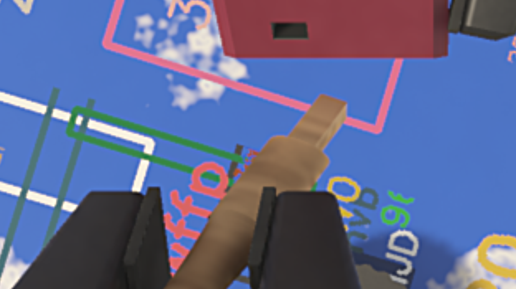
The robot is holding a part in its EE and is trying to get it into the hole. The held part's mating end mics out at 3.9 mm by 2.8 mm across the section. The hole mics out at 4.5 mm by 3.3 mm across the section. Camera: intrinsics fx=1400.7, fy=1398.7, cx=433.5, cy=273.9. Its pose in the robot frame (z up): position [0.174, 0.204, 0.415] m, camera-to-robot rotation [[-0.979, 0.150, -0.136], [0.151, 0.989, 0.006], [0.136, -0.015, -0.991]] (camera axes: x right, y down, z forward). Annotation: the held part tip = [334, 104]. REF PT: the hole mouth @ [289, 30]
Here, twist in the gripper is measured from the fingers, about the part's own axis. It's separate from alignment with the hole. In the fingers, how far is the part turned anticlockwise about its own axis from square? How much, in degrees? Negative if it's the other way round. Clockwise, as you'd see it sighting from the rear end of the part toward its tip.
-5
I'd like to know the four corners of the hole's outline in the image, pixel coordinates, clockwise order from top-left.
[271, 22], [305, 22], [307, 38], [274, 38]
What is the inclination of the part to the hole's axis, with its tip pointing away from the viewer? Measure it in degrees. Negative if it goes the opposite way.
15
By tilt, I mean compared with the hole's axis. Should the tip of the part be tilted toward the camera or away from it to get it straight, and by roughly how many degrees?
Toward the camera, 15°
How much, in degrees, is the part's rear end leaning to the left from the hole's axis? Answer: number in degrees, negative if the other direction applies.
24
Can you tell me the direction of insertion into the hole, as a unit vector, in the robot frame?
[-0.20, -0.86, -0.46]
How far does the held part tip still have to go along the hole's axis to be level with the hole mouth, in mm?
6.3 mm
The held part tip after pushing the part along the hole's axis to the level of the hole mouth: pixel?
[336, 67]
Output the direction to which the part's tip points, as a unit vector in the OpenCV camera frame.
[0.38, -0.64, 0.67]
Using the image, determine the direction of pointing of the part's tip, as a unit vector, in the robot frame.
[-0.56, -0.57, -0.60]
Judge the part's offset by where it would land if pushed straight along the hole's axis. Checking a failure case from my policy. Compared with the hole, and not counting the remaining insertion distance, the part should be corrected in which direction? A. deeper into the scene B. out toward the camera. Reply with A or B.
B
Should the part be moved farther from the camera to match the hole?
No
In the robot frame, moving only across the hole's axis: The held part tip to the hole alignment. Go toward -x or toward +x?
+x
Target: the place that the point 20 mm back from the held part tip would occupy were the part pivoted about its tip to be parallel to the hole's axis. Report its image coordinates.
[328, 233]
